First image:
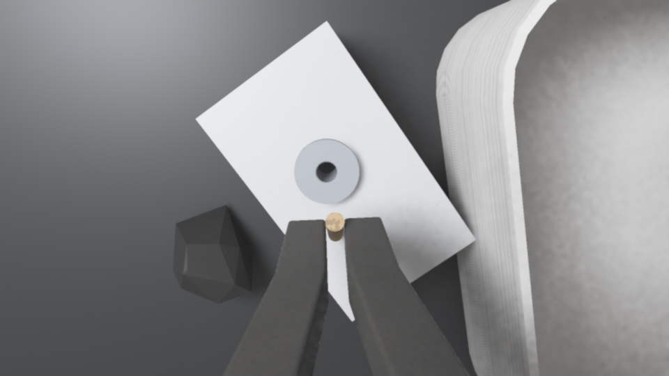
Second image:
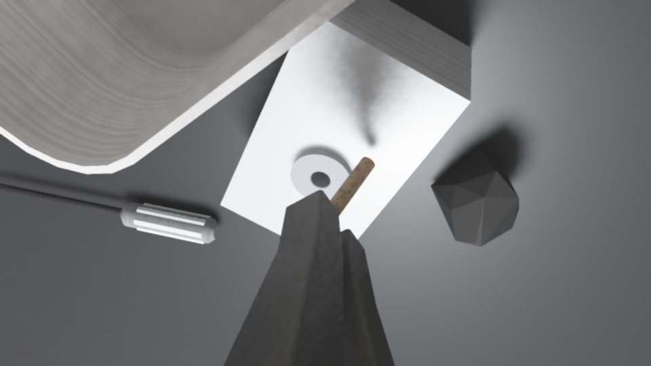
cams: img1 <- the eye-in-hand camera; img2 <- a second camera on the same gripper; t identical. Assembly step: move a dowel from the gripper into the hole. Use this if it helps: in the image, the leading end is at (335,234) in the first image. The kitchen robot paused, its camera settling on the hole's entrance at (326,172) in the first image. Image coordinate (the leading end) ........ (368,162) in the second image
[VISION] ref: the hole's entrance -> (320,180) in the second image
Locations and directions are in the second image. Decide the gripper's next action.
Tilt the dowel's back end 16° right and 17° to the near side, pivoting on its leading end. Move the dowel 13 mm left and 16 mm to the far side. Then guide it straight in.
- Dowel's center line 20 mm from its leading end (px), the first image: (335,228)
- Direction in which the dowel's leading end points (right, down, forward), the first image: [0.01, 0.18, 0.98]
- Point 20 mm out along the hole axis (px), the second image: (304,220)
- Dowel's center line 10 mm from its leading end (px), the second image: (352,184)
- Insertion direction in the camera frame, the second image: [0.24, -0.62, 0.75]
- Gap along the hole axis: 3 mm
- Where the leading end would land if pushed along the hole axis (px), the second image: (369,157)
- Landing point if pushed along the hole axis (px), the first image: (335,231)
